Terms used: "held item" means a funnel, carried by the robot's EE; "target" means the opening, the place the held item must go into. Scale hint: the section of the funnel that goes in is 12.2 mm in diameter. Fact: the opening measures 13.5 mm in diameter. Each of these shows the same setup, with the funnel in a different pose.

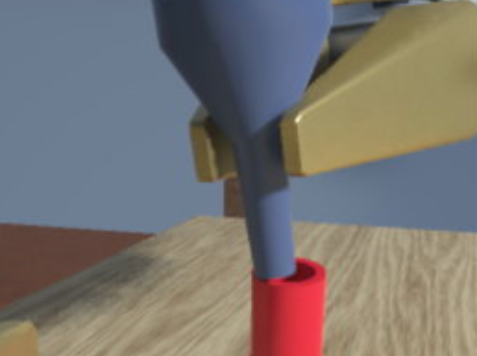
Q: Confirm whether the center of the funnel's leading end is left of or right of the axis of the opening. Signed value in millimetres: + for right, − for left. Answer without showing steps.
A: -3.4

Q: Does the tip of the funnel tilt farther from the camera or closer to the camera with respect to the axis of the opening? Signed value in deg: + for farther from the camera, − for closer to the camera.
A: -4.7

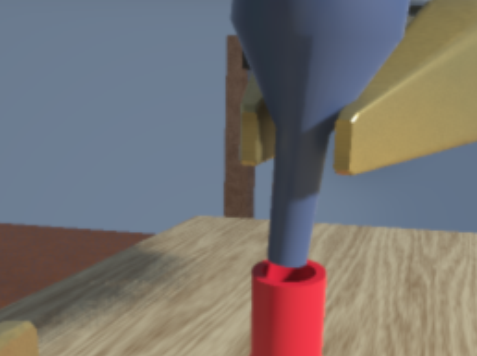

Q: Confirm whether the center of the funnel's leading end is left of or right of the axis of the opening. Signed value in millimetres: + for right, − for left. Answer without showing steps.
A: -0.6

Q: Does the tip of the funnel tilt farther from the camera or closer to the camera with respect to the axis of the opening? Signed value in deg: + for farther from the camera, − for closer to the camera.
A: -1.6
